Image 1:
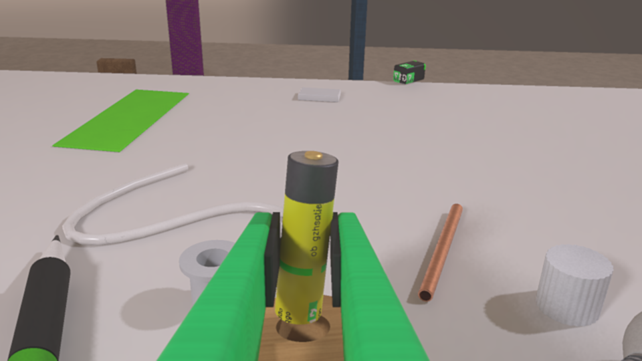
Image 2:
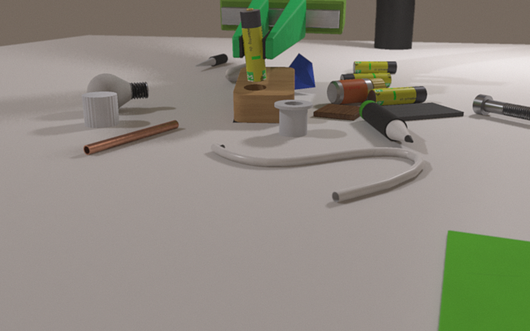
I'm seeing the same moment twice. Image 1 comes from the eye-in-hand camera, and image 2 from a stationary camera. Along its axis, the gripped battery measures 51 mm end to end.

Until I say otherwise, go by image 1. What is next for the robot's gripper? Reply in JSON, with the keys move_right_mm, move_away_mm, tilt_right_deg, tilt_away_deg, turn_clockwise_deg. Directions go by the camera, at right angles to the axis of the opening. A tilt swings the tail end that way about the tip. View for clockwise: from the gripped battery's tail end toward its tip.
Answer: {"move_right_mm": 1.5, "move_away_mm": 0.9, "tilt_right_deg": -6, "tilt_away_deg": 1, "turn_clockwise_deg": 0}
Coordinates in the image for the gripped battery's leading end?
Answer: (298, 312)
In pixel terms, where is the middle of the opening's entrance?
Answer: (303, 326)
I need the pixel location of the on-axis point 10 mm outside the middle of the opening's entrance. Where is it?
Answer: (302, 298)
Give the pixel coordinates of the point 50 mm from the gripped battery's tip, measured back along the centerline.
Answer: (313, 157)
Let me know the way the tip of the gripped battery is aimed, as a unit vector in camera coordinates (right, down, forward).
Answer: [-0.10, 0.93, 0.34]
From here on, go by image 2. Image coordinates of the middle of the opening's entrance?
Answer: (255, 87)
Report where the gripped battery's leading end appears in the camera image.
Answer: (257, 79)
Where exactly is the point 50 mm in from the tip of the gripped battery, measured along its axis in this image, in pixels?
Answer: (249, 10)
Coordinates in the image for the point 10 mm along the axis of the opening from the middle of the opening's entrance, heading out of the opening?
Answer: (254, 74)
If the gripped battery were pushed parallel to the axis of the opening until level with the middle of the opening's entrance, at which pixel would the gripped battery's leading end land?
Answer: (257, 87)
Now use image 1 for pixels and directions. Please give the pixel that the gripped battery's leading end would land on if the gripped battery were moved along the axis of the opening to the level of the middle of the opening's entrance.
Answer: (298, 328)
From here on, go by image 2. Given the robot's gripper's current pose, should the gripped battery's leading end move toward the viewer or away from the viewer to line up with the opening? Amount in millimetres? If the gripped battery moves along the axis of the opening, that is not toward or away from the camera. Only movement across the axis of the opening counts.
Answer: toward, 0.7 mm
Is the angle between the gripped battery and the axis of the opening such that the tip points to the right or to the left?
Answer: right
